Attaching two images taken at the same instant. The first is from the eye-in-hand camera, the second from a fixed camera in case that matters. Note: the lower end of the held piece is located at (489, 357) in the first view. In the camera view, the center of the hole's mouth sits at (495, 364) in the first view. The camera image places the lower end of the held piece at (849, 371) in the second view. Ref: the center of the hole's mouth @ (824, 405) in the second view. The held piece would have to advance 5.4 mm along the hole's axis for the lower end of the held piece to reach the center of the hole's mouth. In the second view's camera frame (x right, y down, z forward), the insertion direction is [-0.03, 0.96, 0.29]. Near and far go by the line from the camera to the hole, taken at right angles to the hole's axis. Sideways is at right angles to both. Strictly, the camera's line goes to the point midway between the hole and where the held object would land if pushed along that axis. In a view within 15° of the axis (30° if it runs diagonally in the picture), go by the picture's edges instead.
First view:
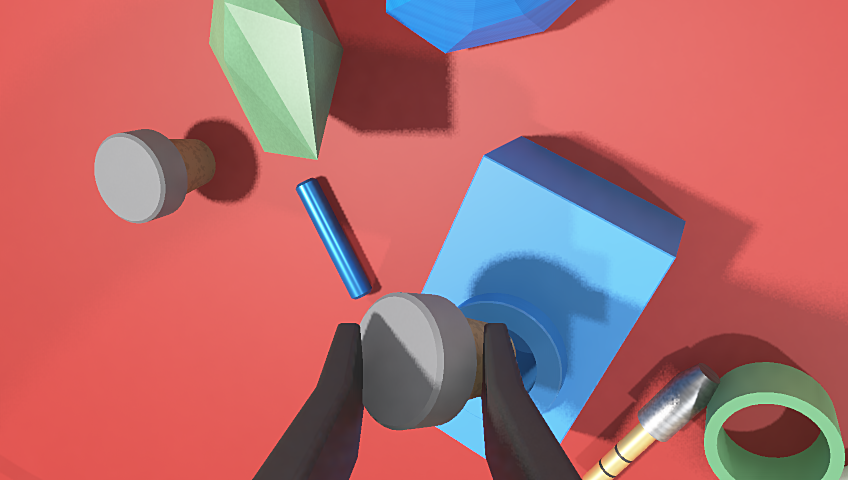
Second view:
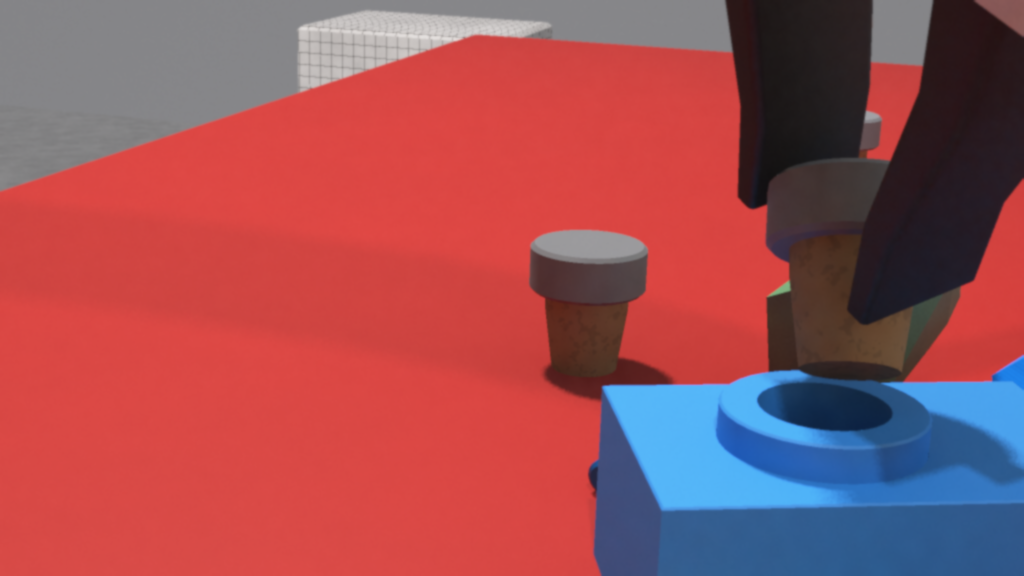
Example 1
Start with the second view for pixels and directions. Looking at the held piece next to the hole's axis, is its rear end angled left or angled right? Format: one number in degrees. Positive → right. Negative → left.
-4
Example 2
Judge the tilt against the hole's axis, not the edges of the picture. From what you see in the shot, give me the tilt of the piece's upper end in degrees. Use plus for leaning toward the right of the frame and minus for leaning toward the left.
-4°
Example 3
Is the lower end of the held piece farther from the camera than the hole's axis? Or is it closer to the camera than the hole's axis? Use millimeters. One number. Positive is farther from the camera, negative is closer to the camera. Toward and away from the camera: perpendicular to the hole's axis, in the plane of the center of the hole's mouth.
+2.9
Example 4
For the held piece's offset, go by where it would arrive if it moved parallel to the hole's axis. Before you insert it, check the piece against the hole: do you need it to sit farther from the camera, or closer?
Closer
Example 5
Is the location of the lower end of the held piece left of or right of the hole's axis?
Right
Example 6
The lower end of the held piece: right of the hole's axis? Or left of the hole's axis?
Right
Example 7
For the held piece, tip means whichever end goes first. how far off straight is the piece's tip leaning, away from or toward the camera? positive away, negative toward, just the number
-30°
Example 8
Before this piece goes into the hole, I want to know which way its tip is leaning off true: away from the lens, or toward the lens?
Toward the lens
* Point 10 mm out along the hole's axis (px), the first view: (482, 382)
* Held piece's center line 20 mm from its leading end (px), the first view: (431, 359)
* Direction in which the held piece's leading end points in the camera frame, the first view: [0.70, 0.11, 0.70]
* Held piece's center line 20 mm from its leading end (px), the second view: (853, 252)
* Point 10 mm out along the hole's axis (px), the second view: (830, 347)
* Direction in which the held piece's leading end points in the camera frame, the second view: [-0.09, 0.97, -0.23]
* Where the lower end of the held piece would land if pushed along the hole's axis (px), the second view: (846, 402)
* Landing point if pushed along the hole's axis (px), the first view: (496, 348)
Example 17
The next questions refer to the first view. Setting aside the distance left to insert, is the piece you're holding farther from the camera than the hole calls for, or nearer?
Nearer
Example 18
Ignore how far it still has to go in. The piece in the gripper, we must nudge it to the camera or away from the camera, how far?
Away from the camera, 4.0 mm.
